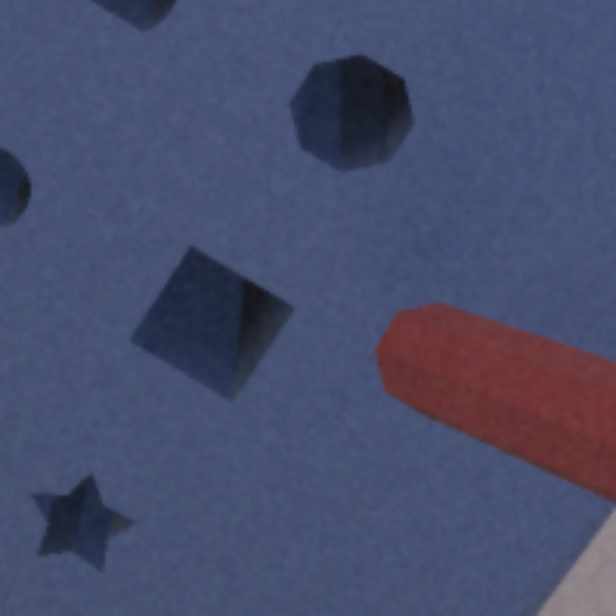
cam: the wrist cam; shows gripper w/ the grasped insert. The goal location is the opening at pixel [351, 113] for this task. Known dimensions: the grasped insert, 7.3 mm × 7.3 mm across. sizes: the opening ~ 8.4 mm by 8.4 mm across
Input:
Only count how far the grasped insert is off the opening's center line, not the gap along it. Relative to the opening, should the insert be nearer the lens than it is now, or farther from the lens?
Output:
Nearer

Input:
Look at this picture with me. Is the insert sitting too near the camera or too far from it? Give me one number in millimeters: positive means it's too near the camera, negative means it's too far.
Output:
-15.3 mm

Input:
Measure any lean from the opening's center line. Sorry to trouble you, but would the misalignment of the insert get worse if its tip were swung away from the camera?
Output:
Yes

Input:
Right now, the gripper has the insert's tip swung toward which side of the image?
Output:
Left

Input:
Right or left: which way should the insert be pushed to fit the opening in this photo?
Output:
It should be pushed to the left.

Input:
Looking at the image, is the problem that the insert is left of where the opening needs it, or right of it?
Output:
It's right of it.
